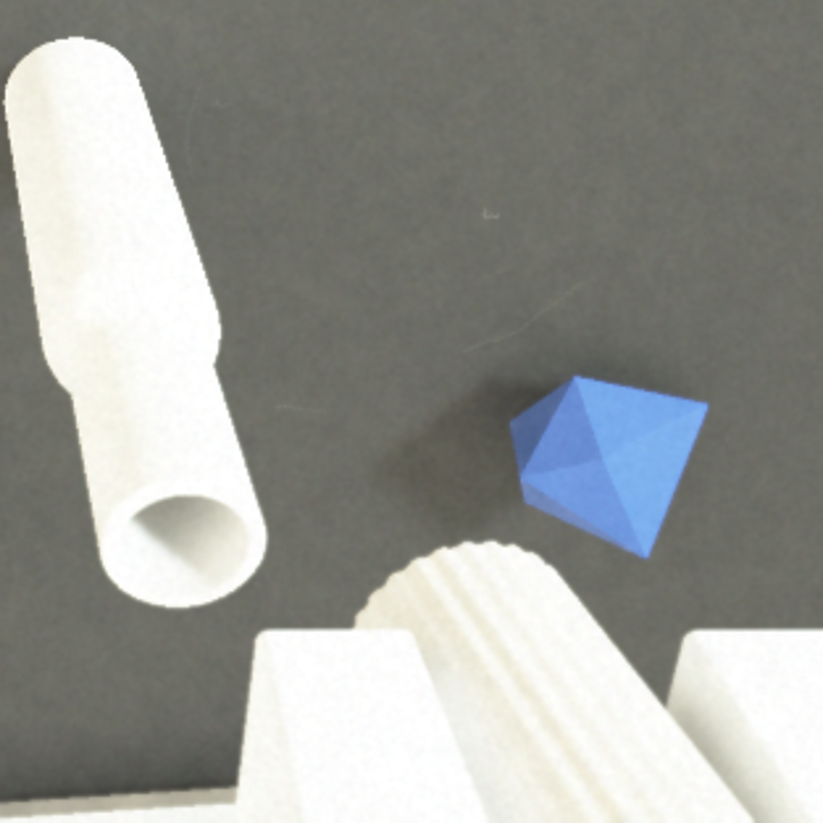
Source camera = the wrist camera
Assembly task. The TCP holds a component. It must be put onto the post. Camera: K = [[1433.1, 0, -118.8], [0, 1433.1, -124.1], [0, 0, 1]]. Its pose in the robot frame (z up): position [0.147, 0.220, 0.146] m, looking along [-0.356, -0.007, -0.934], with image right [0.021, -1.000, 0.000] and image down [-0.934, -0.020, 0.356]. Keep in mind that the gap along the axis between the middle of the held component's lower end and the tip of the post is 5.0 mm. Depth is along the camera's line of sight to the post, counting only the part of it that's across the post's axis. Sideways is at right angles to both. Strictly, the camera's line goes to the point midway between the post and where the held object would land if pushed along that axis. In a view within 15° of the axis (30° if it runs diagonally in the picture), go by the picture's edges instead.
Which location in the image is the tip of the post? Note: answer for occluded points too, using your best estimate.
(183, 546)
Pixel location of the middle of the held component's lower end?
(457, 642)
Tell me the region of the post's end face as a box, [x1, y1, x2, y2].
[101, 481, 265, 608]
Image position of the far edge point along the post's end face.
(205, 604)
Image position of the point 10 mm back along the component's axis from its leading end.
(538, 764)
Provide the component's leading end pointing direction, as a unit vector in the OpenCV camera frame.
[-0.13, -0.27, 0.95]
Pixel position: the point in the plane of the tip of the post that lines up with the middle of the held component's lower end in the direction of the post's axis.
(432, 585)
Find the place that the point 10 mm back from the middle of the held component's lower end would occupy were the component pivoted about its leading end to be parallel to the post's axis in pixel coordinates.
(516, 775)
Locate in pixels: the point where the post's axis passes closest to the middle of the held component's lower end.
(197, 603)
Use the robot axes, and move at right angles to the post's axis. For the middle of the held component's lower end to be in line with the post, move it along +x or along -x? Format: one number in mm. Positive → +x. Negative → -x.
3.3
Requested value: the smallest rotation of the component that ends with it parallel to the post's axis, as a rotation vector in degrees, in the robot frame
[-8, -5, 0]
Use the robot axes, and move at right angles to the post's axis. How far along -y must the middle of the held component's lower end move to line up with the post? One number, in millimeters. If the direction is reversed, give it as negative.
-18.8
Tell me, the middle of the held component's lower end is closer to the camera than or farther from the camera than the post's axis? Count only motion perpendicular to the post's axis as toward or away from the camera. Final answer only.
Farther
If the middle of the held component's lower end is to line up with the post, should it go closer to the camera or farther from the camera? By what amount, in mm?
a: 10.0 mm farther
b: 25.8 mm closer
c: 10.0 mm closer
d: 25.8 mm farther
c
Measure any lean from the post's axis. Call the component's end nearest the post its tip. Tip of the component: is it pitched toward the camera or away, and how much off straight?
Away, 2°
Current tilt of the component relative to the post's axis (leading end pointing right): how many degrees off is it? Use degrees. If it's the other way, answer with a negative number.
-9
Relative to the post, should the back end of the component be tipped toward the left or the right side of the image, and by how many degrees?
Toward the left side, 9 degrees
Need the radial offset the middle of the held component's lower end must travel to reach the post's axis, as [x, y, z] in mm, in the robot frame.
[3.3, 18.8, 0.0]
